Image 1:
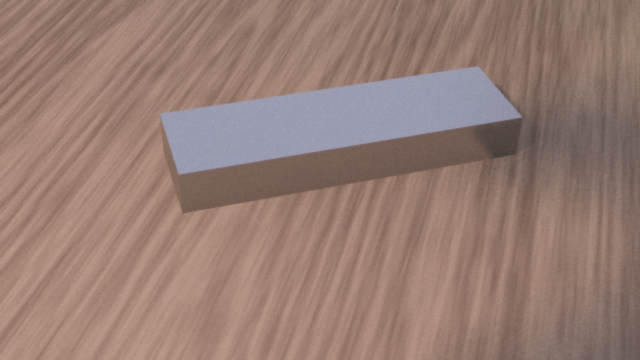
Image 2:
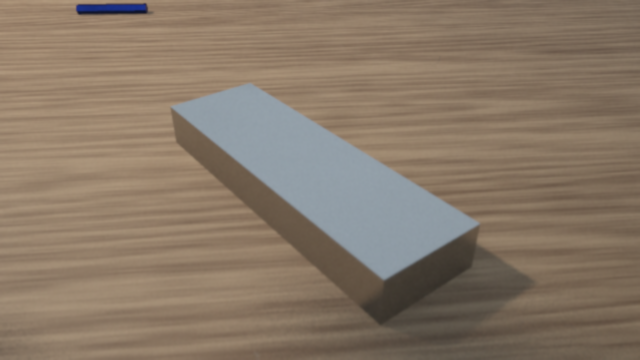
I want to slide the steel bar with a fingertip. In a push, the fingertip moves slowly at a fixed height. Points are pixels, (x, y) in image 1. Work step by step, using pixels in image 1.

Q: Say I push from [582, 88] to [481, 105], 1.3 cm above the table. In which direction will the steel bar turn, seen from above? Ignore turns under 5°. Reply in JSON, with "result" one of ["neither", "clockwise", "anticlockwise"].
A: Center of mass: [341, 134]
The line of the push goes through the center of mass.
That leaves almost no lever to turn it.
Answer: {"result": "neither"}
